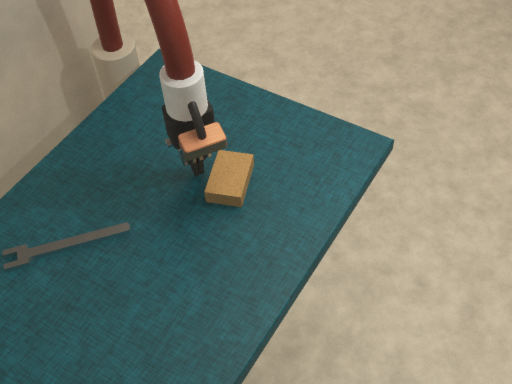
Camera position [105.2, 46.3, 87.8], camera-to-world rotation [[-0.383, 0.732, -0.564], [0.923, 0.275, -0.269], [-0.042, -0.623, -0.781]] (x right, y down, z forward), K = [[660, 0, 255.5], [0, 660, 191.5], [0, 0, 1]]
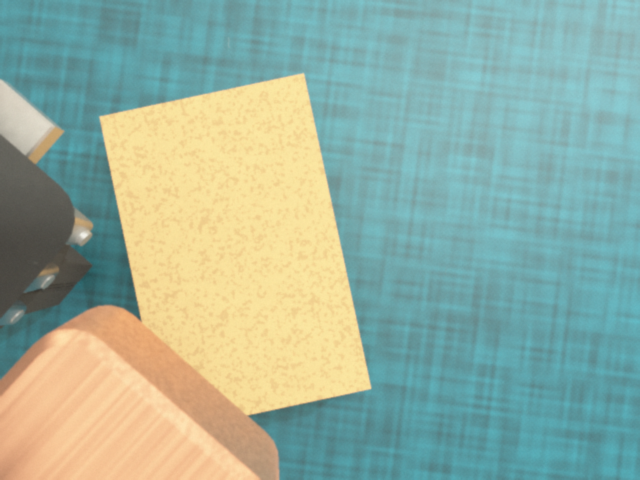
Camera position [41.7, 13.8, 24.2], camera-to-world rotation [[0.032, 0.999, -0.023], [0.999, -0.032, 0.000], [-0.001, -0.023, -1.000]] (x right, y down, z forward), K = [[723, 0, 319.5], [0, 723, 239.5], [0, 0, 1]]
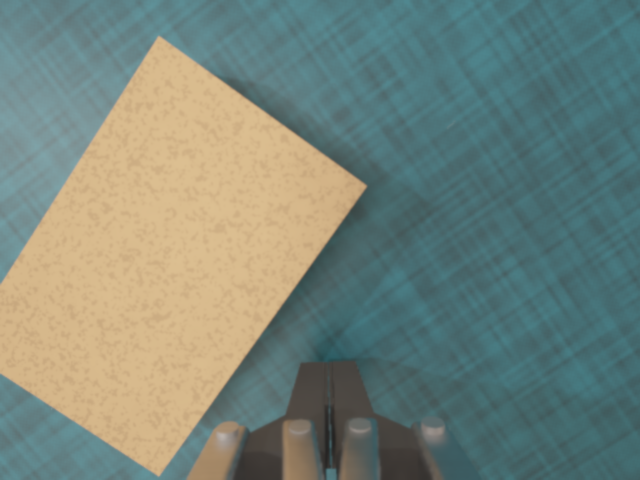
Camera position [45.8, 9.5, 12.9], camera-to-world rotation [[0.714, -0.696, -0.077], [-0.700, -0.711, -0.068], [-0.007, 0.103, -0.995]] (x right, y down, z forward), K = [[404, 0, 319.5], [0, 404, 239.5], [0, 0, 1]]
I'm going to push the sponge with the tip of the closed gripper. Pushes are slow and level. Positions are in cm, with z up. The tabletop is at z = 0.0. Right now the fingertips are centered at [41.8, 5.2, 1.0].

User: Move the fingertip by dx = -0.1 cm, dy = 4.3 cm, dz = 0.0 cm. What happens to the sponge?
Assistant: It slides along with almost no turn.
